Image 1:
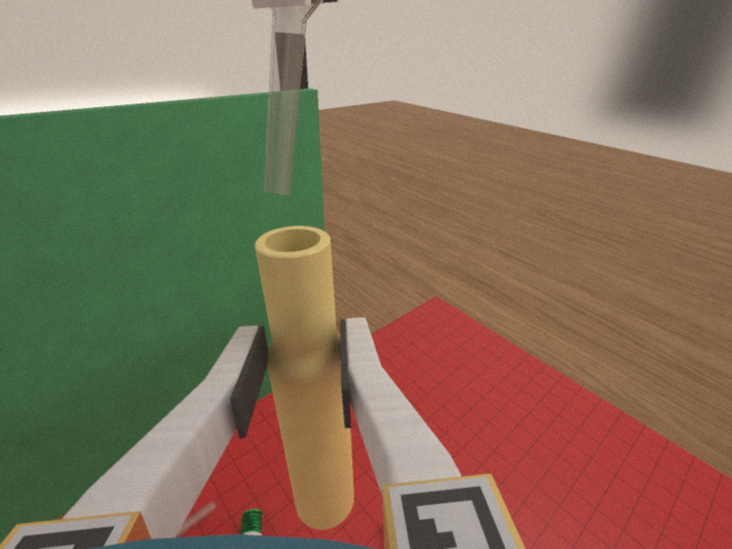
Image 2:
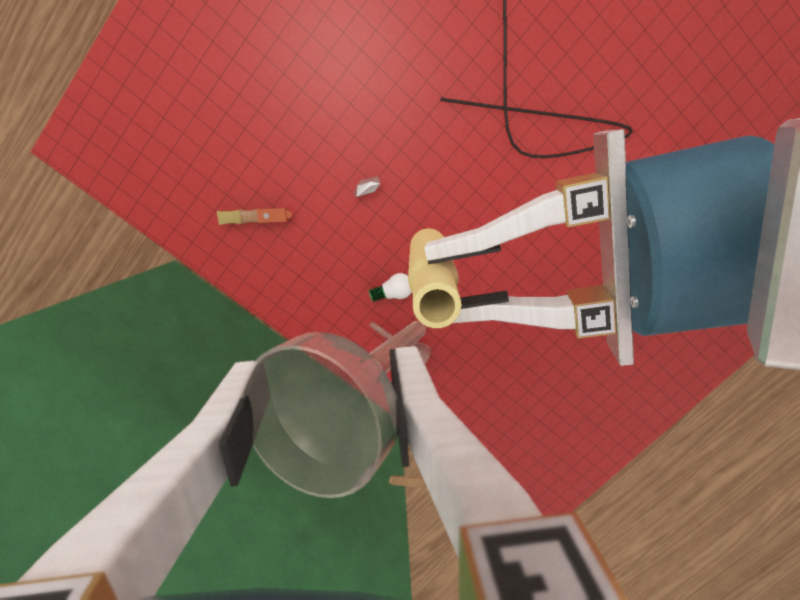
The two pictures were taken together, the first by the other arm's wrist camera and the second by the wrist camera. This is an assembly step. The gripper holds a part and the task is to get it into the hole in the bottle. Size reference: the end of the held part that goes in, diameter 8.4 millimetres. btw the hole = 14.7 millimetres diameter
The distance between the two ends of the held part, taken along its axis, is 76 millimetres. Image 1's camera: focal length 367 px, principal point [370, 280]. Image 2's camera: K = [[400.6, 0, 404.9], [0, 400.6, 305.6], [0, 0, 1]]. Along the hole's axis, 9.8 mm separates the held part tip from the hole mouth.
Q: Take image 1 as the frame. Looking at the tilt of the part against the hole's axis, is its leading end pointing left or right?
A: left
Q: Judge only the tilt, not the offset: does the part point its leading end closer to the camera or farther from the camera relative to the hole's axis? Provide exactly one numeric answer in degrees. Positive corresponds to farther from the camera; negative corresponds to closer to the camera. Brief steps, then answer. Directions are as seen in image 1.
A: If it were straight, the part would be seen about 73° from end-on
It's seen about 89° from end-on
Its tail end leans 89 - 73 = 16° farther from the camera, so its leading end points closer to the camera
Final answer: -16
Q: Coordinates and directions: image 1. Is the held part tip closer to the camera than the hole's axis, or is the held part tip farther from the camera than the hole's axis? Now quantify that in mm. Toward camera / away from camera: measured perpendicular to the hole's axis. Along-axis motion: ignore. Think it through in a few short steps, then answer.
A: Image 1: leading end at [276, 193], hole at [292, 239]
Image 2: leading end at [418, 329], hole at [437, 306]
Let g be the gap along the axis, d the offset away from image 1's camera, and s the offset to the right in image 1
s ≈ -2.7 mm
In image 1 it looks 12.8 mm out along the axis: 0.91 g + 0.41 d + 0.01 s = 12.8
In image 2 it looks -8.7 mm across the axis (right is positive): -0.98 d - 0.22 s = -8.7
Solving: g = 9.8 mm, d = 9.5 mm
Final answer: 9.5 mm farther
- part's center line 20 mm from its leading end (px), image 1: [282, 116]
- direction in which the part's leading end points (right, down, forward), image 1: [-0.13, 0.97, 0.21]
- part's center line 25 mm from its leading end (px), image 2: [393, 349]
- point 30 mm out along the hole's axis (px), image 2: [441, 335]
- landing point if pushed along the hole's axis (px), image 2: [417, 319]
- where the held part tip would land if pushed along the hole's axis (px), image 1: [281, 227]
